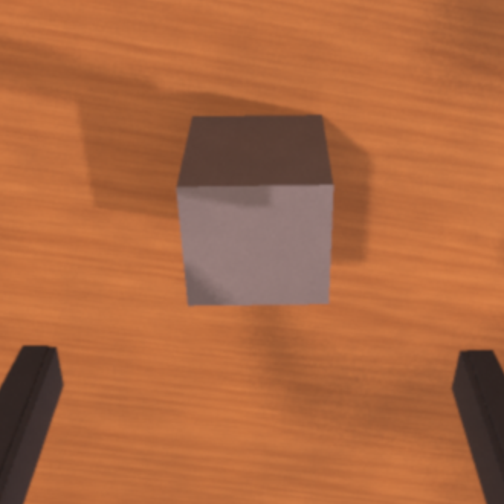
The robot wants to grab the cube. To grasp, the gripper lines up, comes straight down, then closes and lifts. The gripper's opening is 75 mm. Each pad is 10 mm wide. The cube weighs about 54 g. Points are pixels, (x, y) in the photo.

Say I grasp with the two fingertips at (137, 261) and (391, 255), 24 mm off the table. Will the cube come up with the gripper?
Yes
